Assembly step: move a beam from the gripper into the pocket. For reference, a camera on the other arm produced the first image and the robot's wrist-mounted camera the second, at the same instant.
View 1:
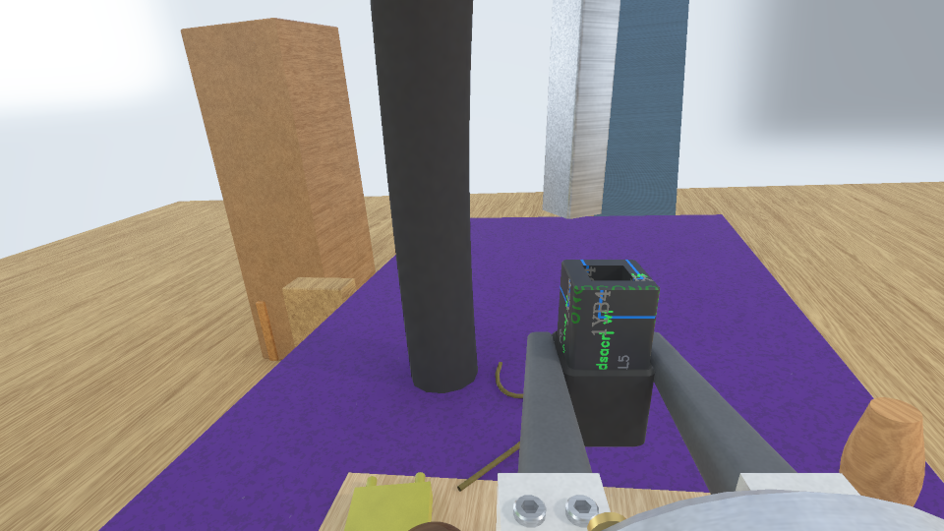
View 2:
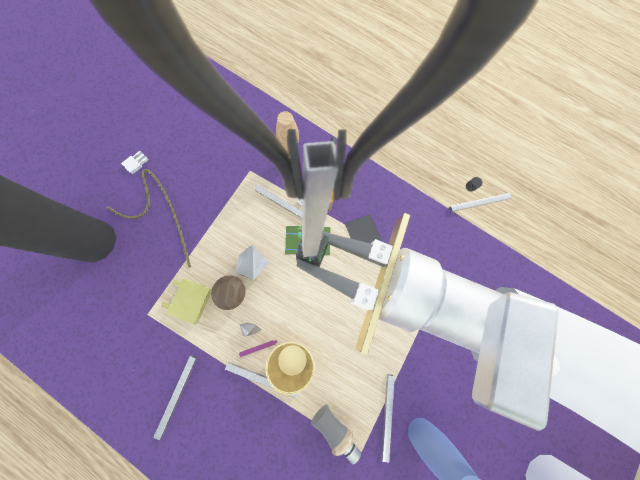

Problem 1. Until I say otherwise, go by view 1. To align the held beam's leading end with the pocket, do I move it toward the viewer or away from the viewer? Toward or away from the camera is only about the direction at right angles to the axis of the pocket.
away
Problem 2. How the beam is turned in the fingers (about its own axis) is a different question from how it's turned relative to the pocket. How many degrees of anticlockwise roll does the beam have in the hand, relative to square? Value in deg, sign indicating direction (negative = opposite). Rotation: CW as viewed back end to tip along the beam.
9.3
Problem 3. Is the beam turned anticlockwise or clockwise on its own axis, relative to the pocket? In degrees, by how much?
anticlockwise, 29.3°
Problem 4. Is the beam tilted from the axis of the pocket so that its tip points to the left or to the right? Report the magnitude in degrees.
0.0°
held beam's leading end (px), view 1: [571, 211]
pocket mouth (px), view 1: [607, 272]
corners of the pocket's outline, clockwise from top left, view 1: [582, 265], [623, 265], [635, 280], [591, 280]
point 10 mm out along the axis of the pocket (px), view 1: [611, 233]
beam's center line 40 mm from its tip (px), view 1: [584, 21]
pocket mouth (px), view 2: [313, 243]
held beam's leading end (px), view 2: [309, 249]
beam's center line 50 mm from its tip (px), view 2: [312, 226]
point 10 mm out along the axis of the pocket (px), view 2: [313, 239]
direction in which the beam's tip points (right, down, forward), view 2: [-0.07, 0.29, 0.95]
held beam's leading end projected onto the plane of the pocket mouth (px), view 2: [308, 254]
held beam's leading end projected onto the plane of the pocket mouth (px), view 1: [566, 273]
